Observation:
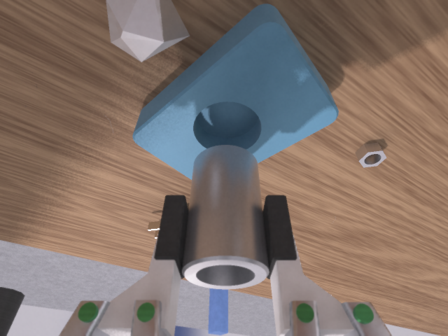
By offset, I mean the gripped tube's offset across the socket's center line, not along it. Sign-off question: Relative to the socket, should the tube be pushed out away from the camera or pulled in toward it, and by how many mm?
In toward the camera, 10 mm
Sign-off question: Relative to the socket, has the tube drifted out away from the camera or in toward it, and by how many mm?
Out away from the camera, 10 mm
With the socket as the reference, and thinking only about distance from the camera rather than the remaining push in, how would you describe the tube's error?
Further from the camera than the target
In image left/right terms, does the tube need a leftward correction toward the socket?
No
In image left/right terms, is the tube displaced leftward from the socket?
Yes
